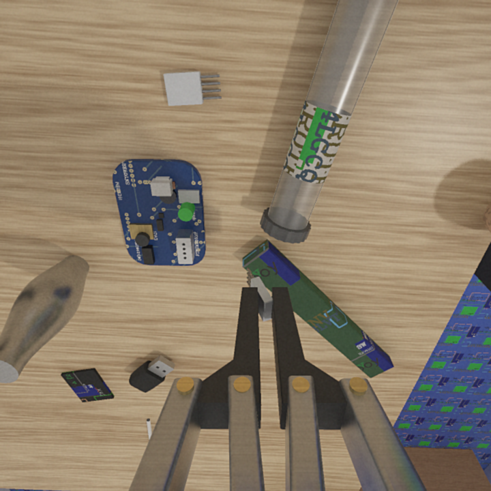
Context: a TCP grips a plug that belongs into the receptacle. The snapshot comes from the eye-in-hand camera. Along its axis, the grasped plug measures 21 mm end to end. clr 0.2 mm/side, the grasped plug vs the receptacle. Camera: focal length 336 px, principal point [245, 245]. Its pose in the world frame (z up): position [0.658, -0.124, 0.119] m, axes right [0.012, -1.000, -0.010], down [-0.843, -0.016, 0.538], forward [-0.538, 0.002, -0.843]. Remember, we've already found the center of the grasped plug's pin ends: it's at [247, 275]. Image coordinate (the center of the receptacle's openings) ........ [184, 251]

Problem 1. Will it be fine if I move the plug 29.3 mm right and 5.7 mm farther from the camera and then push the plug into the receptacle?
No. That move goes the wrong way. Swing the plug's tail end 23° left and 3° closer to the camera, pivoting on its leading end. Shift the plug 29.3 mm left and 5.7 mm farther from the camera. Then guide it straight in.
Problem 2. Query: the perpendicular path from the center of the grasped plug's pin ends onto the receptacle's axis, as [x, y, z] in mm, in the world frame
[-0.9, 29.8, 0.0]
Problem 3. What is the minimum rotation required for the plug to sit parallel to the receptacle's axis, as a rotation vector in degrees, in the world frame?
[-22, 7, 0]
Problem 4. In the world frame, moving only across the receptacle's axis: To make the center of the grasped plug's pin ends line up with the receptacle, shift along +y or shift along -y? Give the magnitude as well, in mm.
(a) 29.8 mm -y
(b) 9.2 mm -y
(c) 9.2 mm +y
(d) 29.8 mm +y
d
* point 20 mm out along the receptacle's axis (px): [176, 277]
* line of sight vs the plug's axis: 49°
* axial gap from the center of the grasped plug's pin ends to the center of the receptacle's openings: 18.6 mm
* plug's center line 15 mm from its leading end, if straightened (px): [247, 298]
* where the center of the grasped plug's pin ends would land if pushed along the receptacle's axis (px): [247, 250]
